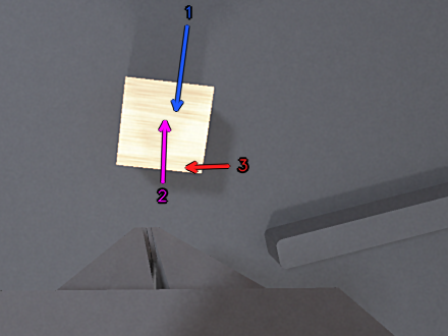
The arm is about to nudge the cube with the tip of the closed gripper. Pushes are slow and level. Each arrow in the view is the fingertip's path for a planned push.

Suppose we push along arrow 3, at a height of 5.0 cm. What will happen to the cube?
It slides, and turns clockwise by about 15° (seen from above).

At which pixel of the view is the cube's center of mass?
(159, 123)

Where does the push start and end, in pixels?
From (228, 166) to (187, 167)
